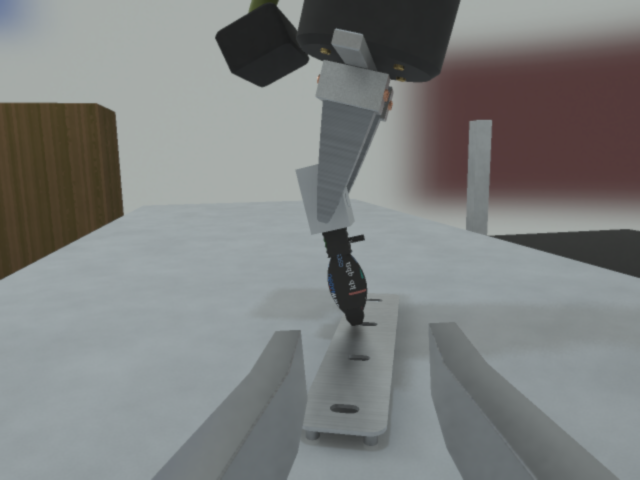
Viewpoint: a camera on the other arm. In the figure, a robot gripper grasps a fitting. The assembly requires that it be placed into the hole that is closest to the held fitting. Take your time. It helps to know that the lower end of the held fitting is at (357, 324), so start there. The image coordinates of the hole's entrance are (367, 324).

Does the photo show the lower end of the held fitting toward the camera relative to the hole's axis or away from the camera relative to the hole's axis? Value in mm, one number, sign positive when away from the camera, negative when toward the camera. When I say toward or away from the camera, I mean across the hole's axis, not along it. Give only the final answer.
-3
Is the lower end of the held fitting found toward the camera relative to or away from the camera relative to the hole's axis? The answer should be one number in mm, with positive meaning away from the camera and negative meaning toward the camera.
-3
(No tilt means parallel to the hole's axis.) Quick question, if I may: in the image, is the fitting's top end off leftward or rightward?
It is off 13° leftward.
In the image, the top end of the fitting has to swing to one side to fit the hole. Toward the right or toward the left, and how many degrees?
Toward the right, 13°
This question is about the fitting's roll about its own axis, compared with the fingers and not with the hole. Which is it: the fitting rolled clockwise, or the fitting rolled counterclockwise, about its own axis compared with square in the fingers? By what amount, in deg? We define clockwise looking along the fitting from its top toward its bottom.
0°
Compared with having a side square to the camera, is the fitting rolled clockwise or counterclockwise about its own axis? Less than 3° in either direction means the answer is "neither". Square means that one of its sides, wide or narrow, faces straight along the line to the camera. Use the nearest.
clockwise
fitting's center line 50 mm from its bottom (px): (335, 235)
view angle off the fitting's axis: 73°
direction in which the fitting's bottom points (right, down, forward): [0.24, 0.96, 0.11]
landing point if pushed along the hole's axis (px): (357, 325)
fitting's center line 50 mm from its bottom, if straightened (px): (356, 233)
